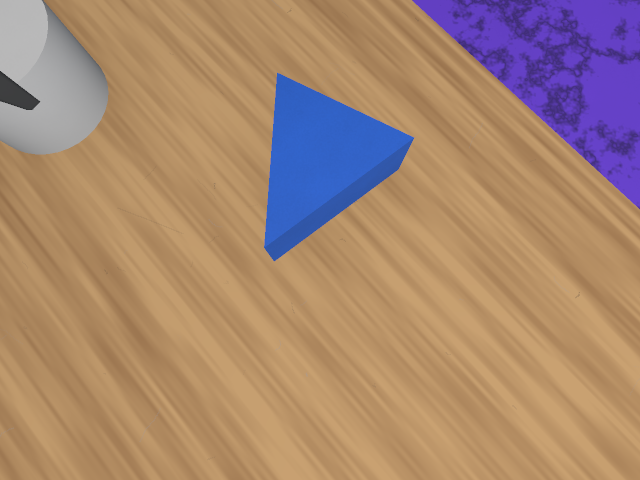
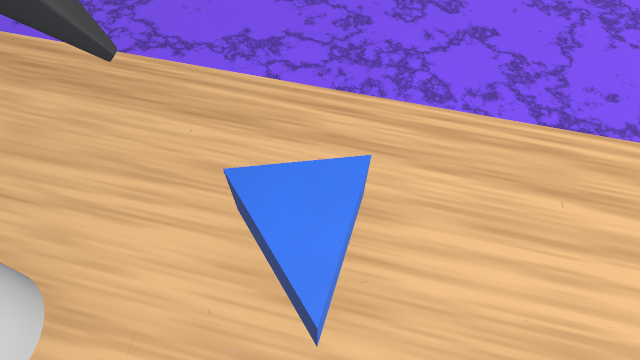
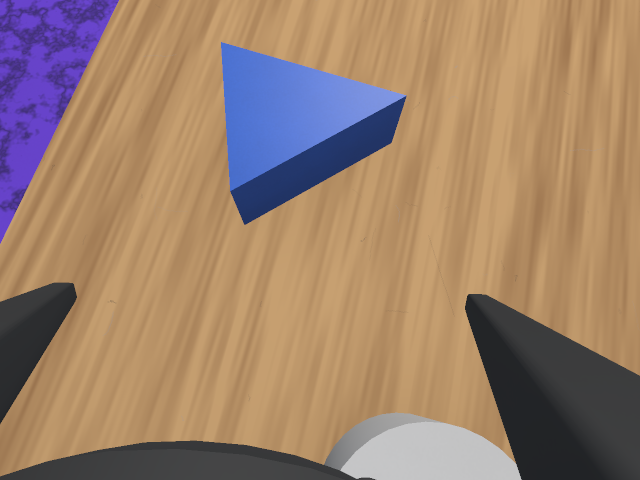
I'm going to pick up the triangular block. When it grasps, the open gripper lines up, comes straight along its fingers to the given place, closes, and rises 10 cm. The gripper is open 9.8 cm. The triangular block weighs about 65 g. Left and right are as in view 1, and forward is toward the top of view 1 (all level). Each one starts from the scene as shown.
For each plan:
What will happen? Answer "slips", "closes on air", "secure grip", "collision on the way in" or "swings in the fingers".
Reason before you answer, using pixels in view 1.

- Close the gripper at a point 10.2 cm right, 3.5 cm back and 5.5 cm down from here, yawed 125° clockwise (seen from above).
Open fingertips: (368, 66) and (447, 256)
Their height above the table: 1.0 cm
Way in: clear.
Between the pads: nothing. They close 0.1 cm short of it.
Answer: closes on air

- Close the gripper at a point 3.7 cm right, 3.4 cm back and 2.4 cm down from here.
Open fingertips: (172, 220) and (327, 31)
Their height above the table: 4.0 cm
Way in: clear.
Between the pads: nothing. They close 0.6 cm short of it.
Answer: closes on air
